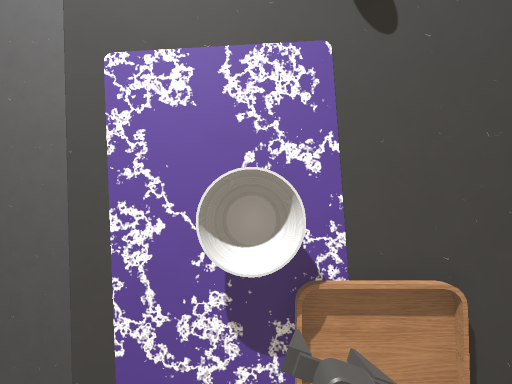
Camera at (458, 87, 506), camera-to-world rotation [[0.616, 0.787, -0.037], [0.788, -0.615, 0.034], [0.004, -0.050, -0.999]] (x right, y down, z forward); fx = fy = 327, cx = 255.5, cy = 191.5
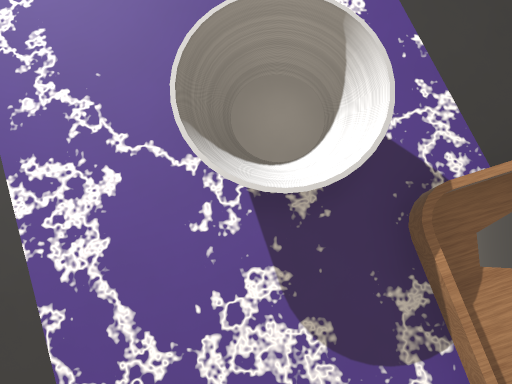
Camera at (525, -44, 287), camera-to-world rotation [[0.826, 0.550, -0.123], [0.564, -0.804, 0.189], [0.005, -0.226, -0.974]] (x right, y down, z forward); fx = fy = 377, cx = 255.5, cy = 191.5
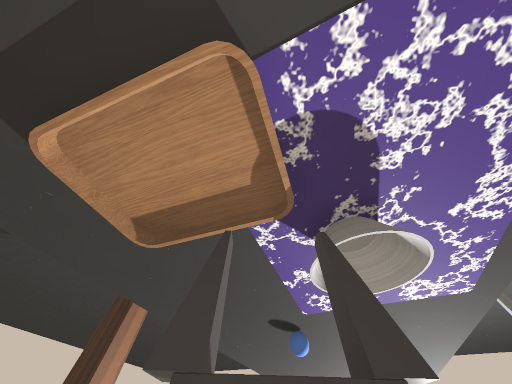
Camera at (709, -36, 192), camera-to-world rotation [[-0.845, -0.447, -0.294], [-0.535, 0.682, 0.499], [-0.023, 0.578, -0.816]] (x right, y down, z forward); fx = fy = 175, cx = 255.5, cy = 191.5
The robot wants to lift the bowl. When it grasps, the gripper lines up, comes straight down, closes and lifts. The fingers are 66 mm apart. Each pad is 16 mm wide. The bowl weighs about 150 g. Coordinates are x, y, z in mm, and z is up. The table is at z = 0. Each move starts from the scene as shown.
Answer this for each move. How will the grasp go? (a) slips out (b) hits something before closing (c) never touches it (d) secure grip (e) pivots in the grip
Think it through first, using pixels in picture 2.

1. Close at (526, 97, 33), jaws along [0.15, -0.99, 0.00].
Open fingertips: (348, 154) and (381, 78)
Their height above the table: 33 mm
Way in: a finger hits the bowl at (387, 56).
Answer: b

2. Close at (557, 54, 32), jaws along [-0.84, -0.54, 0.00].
Open fingertips: (323, 184) and (417, 187)
Their height above the table: 32 mm
Way in: a finger hits the bowl at (325, 184).
Answer: b
